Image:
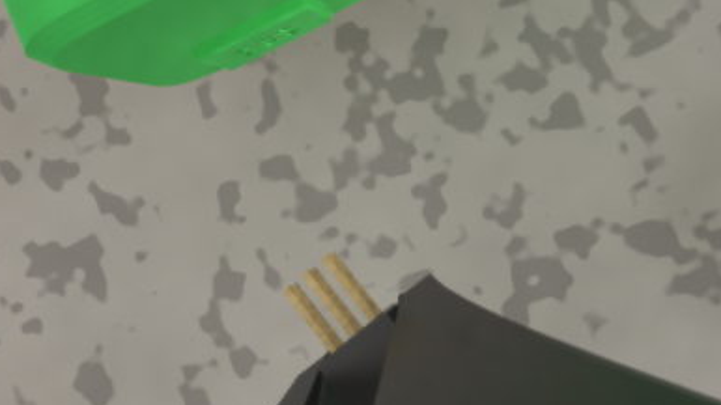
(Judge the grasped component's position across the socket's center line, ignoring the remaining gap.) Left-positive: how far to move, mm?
-5.5 mm

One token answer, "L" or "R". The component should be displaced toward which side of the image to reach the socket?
R

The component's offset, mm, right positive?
-5.5 mm

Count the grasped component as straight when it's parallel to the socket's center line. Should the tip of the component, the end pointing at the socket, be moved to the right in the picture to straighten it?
Yes

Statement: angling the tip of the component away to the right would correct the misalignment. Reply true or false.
true

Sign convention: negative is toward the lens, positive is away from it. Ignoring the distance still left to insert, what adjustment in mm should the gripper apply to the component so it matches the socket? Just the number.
-3.6

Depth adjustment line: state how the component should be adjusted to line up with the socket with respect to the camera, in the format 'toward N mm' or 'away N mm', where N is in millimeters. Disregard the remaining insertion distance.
toward 3.6 mm
